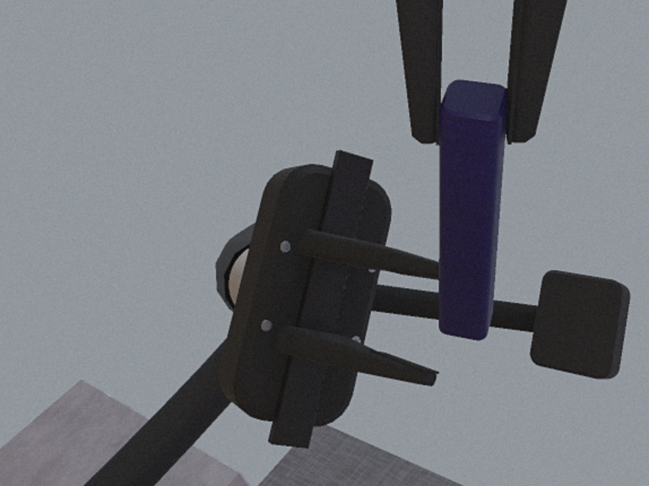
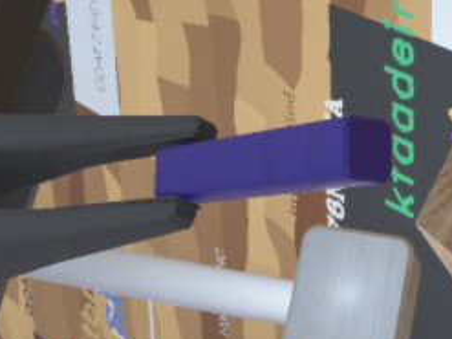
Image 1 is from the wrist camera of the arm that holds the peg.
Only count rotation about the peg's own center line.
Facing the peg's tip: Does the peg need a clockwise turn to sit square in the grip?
Yes
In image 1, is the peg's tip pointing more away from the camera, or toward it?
Away
